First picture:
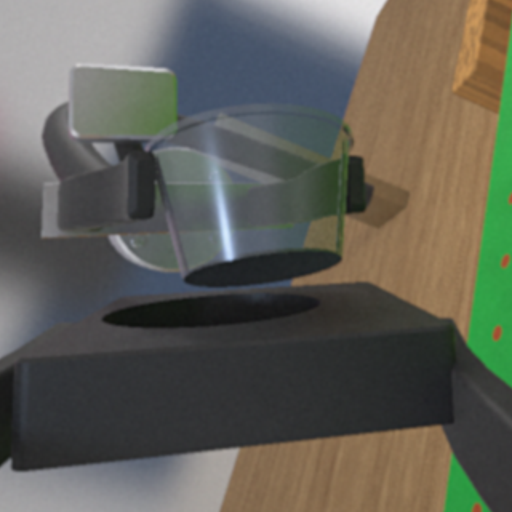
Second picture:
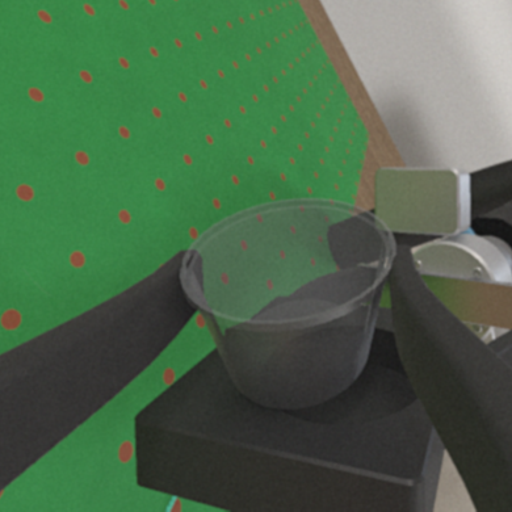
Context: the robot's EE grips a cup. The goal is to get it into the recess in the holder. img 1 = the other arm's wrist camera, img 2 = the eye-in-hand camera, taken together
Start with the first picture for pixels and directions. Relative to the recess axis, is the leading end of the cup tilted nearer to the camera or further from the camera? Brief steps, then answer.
If it were straight, the cup would be seen about 85° from end-on
It's seen about 101° from end-on
Its back end leans 101 - 85 = 16° further from the camera, so its leading end points nearer to the camera
So: Nearer
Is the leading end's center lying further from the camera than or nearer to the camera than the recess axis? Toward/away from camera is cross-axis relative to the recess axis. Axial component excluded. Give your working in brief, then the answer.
The first picture: leading end at [264, 270], recess at [216, 307]
The second picture: leading end at [300, 346], recess at [346, 366]
Let g be the gap along the axis, d the offset away from the first picture's camera, and s the offset to the right in the first picture
s ≈ 11.8 mm
In the first picture it looks 8.0 mm out along the axis: 0.99 g + 0.14 d - 0.01 s = 8.0
In the second picture it looks 5.5 mm out along the axis: 0.87 g - 0.47 d + 0.17 s = 5.5
Solving: g = 7.3 mm, d = 6.1 mm
So: Further
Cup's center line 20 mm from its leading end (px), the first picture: [257, 195]
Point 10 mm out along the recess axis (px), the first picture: [215, 264]
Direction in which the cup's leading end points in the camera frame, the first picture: [0.16, 0.91, -0.37]
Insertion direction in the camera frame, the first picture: [0.04, 0.99, -0.13]
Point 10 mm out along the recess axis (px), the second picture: [345, 332]
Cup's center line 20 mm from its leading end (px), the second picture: [295, 288]
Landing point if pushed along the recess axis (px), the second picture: [300, 371]
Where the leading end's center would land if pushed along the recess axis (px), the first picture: [265, 300]
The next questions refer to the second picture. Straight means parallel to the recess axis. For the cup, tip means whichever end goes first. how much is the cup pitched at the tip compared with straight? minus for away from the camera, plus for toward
-16°
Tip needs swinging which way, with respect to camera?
Toward the camera.
